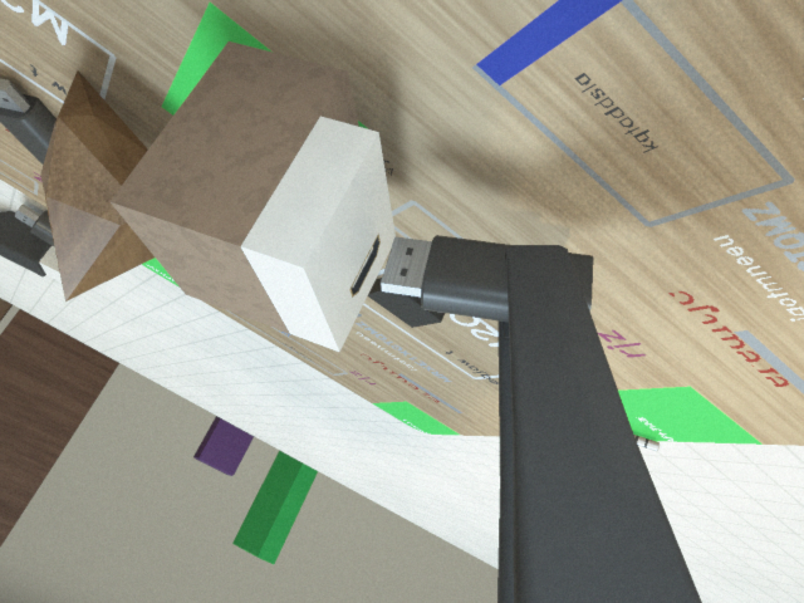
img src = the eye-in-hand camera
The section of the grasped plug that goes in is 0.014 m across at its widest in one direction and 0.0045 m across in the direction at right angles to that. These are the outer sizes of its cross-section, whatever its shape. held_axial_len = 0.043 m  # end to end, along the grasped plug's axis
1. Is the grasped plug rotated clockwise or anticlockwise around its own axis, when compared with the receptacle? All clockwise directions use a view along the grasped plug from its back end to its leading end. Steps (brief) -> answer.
Across its leading end, its midline runs from (380, 289) to (394, 243)
Matched to the receptacle, that would run from (381, 293) to (394, 239)
So it's rolled about 12° clockwise
=> Clockwise

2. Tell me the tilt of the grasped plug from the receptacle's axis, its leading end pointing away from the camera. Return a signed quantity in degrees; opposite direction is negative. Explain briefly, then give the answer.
If it were straight, the grasped plug would be seen about 74° from end-on
It's seen about 80° from end-on
Its back end leans 80 - 74 = 6° further from the camera, so its leading end points nearer to the camera
=> -6

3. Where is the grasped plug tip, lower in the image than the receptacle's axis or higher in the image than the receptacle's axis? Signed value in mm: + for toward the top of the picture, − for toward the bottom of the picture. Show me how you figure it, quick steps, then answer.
Leading end at (388, 265), receptacle at (366, 267)
Gap along the axis ≈ 5.4 mm
Pushed straight in, it lands at (365, 258)
Its miss has a component of 8.3 px toward the top of the picture
Scale that way ≈ 4.44 px/mm
Offset = 8.3 / 4.44 = 1.9 mm
=> 1.9

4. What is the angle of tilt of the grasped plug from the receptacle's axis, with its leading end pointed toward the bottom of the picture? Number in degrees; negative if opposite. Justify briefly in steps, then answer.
Leading end at (388, 265)
30 mm back along its center line: (524, 285)
If it were straight, that would be at (518, 308)
The difference has a component of 24.9 px toward the top of the picture
At about 4.72 px/mm, that's 24.9 / 4.72 = 5.3 mm
Its back end leans asin(5.3 / 30) = 10° that way, so its leading end points toward the bottom of the picture
=> 10
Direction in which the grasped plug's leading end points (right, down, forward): [-0.98, -0.15, 0.15]
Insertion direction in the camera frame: [-0.92, -0.31, 0.24]
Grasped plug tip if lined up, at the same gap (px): (388, 274)
